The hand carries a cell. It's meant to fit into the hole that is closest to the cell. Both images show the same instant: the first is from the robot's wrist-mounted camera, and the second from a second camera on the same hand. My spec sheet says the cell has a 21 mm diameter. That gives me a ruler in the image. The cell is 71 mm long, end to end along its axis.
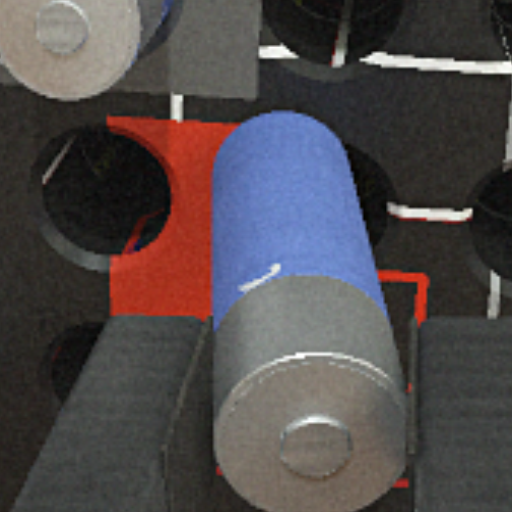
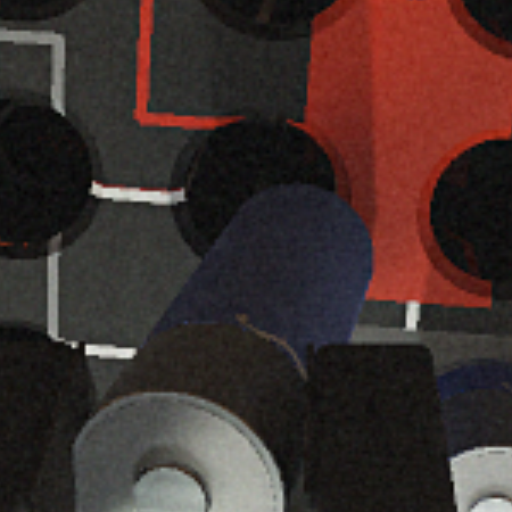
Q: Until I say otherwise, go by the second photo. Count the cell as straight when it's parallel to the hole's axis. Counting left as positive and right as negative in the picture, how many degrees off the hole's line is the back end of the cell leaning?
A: 8°
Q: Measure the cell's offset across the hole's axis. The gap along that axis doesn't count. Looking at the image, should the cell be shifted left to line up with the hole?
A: Yes
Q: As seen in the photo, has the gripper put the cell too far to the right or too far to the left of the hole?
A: It has put it too far to the right.
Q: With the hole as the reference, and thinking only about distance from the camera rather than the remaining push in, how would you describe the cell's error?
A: Further from the camera than the target
